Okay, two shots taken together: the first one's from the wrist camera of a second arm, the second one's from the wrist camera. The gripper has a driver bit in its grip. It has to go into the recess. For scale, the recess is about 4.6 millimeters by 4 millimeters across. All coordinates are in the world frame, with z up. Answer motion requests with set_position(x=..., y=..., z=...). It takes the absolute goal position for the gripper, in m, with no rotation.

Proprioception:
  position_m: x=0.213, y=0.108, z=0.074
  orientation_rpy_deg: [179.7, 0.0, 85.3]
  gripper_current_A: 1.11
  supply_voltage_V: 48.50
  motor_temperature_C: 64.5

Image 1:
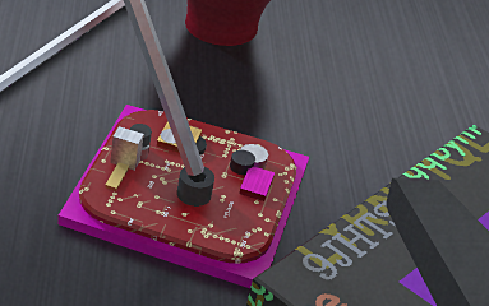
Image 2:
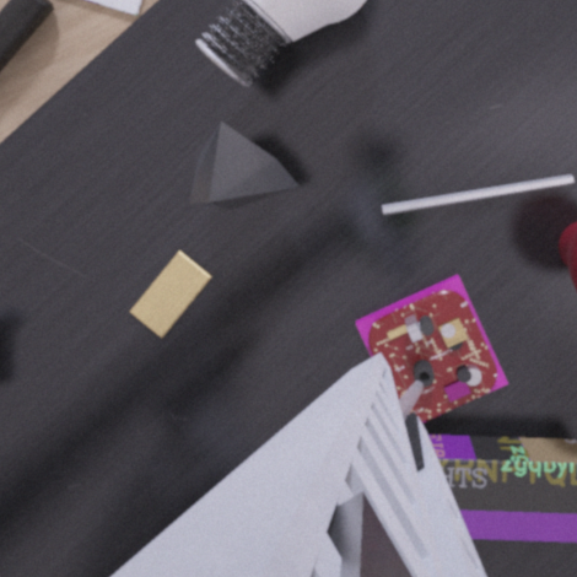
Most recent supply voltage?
48.50 V
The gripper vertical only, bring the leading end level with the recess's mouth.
set_position(x=0.213, y=0.108, z=0.070)
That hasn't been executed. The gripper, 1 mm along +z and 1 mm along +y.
set_position(x=0.213, y=0.109, z=0.075)
